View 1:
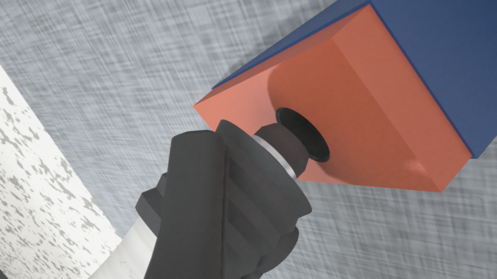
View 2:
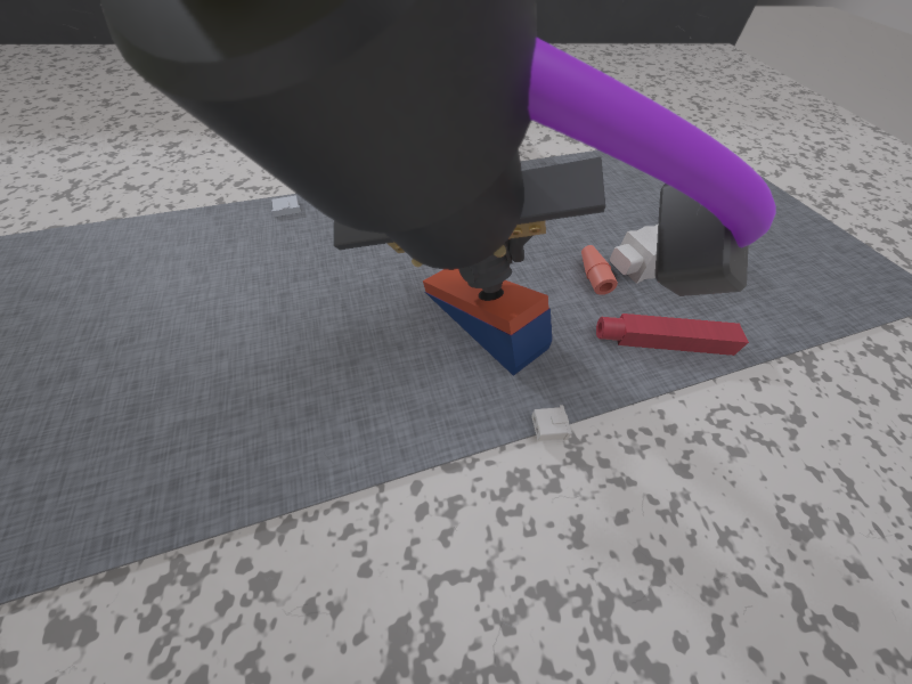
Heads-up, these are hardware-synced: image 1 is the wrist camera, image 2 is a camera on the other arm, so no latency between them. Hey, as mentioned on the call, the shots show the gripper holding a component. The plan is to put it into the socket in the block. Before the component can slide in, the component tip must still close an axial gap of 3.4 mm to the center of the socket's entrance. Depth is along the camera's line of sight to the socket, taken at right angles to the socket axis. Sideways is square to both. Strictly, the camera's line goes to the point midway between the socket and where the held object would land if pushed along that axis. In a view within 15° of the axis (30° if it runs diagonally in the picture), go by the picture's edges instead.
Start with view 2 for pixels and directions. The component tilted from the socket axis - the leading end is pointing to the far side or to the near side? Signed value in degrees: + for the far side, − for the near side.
-3.5
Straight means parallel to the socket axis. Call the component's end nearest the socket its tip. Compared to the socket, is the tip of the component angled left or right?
Right.
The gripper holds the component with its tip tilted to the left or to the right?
The tip is tilted to the right.
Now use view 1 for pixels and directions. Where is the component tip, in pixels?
[290, 141]
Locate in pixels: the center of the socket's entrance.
[301, 135]
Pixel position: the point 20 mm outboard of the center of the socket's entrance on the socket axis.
[237, 197]
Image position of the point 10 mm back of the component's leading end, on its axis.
[258, 173]
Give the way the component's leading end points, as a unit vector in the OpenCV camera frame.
[0.71, -0.68, 0.19]
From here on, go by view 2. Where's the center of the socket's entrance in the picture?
[490, 293]
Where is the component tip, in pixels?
[493, 288]
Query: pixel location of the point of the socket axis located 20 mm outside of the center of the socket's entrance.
[485, 264]
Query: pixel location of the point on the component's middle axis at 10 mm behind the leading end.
[488, 273]
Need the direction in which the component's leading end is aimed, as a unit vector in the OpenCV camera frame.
[0.30, 0.79, 0.53]
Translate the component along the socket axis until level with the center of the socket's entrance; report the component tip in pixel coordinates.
[493, 293]
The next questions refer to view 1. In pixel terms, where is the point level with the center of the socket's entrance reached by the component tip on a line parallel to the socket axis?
[301, 130]
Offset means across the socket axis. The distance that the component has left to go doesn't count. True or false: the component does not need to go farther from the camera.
False
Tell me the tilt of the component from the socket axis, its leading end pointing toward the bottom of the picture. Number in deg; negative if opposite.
-0.6
